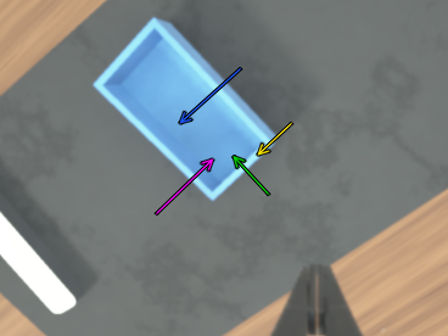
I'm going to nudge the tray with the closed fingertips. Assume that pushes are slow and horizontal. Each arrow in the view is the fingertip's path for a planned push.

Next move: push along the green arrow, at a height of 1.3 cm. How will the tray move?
It slides along with almost no turn.
